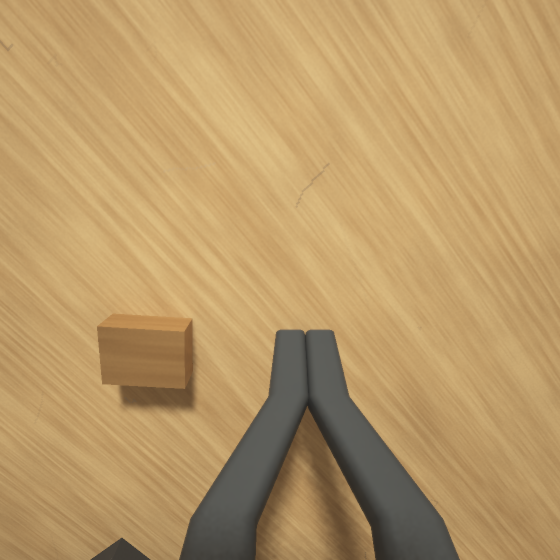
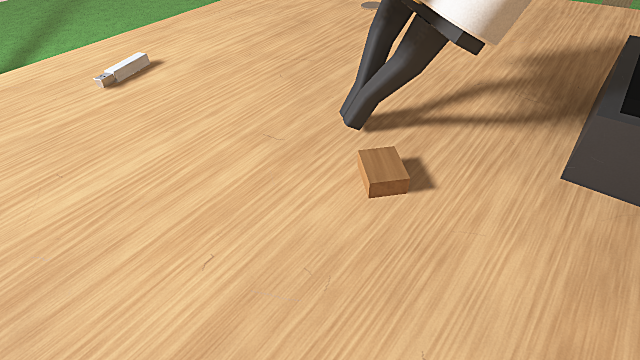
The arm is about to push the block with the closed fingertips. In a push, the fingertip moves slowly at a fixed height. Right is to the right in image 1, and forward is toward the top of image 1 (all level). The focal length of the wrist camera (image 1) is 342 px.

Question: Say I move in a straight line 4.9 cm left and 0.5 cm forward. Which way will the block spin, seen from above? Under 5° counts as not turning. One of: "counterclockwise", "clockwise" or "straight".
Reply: counterclockwise

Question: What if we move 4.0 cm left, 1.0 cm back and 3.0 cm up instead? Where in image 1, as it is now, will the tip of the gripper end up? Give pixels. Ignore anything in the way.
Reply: (154, 426)

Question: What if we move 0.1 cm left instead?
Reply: (300, 339)
